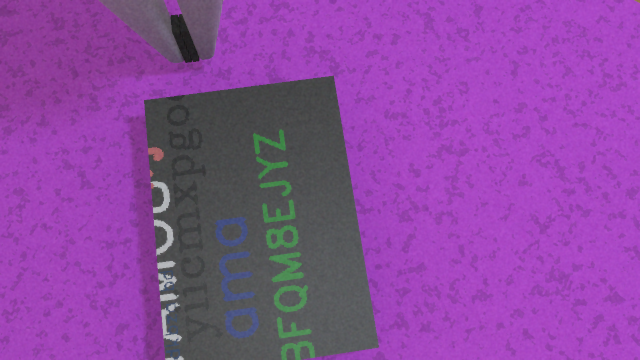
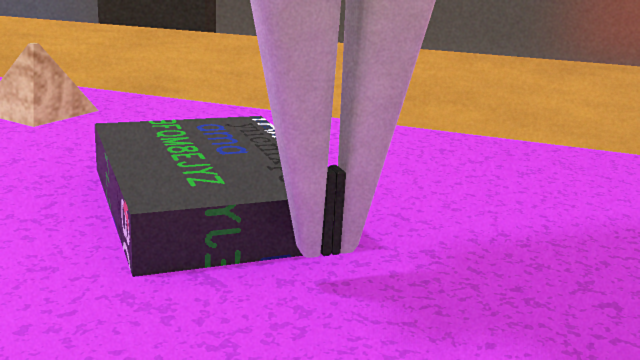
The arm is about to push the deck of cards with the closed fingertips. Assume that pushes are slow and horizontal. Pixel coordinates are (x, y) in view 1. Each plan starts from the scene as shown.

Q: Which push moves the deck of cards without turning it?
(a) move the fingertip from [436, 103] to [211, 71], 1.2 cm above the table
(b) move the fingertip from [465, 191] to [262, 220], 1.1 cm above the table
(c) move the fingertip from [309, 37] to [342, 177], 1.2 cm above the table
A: (b)

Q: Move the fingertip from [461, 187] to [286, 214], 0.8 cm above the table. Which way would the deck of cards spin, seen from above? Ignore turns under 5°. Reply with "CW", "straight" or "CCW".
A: straight

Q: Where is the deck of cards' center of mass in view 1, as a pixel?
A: [258, 223]

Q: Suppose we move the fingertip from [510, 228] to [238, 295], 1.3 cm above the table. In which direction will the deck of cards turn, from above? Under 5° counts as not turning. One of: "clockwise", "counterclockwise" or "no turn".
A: clockwise

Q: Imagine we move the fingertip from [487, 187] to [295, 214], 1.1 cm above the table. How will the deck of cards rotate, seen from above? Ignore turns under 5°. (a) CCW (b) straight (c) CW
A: b

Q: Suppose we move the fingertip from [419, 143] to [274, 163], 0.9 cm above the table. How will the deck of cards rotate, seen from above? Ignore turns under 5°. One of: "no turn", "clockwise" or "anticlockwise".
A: anticlockwise
